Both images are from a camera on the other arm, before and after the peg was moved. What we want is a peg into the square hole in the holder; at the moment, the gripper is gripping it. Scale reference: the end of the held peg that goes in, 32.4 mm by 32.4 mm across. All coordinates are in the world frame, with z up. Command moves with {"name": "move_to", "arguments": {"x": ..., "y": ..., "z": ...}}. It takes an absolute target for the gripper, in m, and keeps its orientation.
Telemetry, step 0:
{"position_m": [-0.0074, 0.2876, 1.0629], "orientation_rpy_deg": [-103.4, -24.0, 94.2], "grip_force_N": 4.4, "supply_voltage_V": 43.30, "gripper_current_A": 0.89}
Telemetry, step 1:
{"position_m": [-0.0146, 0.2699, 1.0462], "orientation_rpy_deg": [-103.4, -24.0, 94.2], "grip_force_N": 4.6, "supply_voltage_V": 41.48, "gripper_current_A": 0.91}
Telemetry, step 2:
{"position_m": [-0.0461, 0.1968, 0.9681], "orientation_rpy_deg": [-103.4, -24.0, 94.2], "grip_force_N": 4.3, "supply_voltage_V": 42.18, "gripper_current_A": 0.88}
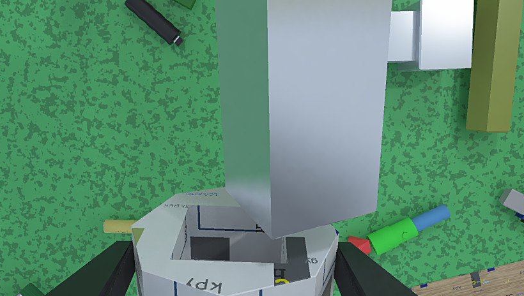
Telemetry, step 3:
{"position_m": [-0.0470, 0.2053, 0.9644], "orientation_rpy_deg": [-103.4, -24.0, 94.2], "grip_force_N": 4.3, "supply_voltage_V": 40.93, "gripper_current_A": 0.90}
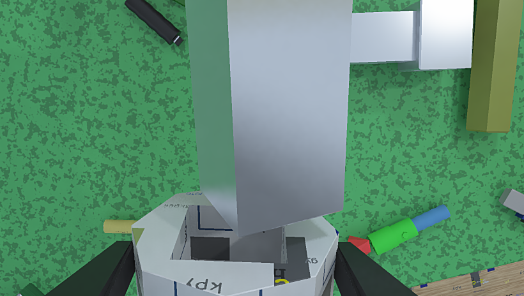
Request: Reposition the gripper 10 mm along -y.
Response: {"name": "move_to", "arguments": {"x": -0.0470, "y": 0.1953, "z": 0.9644}}
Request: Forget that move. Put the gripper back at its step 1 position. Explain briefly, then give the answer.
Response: Now at [-0.0470, 0.2053, 0.9644]
Move by [0.0324, 0.0646, 0.0818]
x: -0.0470 + 0.0324 = -0.0146
y: 0.2053 + 0.0646 = 0.2699
z: 0.9644 + 0.0818 = 1.0462
=> {"name": "move_to", "arguments": {"x": -0.0146, "y": 0.2699, "z": 1.0462}}
